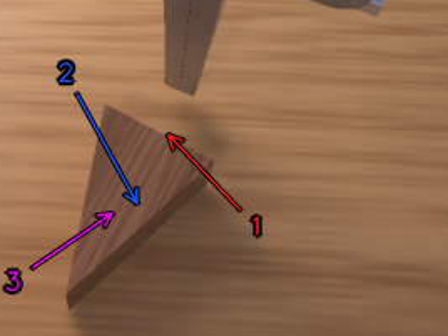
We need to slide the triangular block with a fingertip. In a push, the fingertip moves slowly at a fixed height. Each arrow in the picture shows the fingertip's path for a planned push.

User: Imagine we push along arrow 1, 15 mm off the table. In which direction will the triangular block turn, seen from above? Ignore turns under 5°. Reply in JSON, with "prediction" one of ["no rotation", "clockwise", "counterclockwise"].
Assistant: {"prediction": "counterclockwise"}
